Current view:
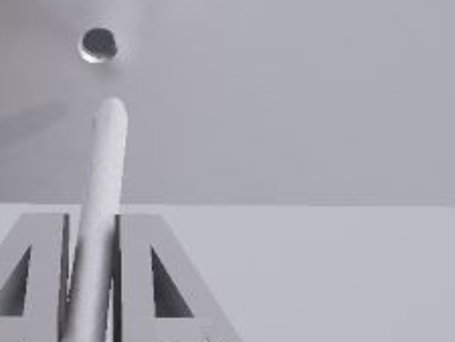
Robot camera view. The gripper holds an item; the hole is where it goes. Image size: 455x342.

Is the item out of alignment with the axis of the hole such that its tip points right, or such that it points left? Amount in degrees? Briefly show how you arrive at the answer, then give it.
Tip at (112, 107)
30 mm back along its center line: (95, 247)
If it were straight, that would be at (119, 239)
The difference has a component of 24.3 px left
At about 8.22 px/mm, that's 24.3 / 8.22 = 3.0 mm
Its back end leans asin(3.0 / 30) = 6° that way, so its tip points right
=> 6° right

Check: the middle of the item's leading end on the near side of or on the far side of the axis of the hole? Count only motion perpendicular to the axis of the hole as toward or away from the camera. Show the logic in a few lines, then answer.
Tip at (112, 107), hole at (98, 45)
Gap along the axis ≈ 6.0 mm
Pushed straight in, it lands at (111, 86)
Its miss has a component of 41.2 px to the far side
Scale that way ≈ 5.68 px/mm
Offset = 41.2 / 5.68 = 7.3 mm
=> far side

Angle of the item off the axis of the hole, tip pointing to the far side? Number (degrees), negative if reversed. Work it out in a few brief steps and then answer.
Tip at (112, 107)
30 mm back along its center line: (95, 247)
If it were straight, that would be at (119, 239)
The difference has a component of 6.8 px to the far side
At about 6.35 px/mm, that's 6.8 / 6.35 = 1.1 mm
Its back end leans asin(1.1 / 30) = 2° that way, so its tip points to the near side
=> -2

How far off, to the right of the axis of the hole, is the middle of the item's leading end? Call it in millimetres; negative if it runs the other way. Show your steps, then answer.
Tip at (112, 107), hole at (98, 45)
Gap along the axis ≈ 6.0 mm
Pushed straight in, it lands at (111, 86)
Its miss has a component of 11.5 px right
Scale that way ≈ 6.59 px/mm
Offset = 11.5 / 6.59 = 1.7 mm
=> 1.7
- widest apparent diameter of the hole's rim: 33 px
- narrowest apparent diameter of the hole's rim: 29 px
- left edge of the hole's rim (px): (81, 46)
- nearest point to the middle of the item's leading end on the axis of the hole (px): (99, 65)
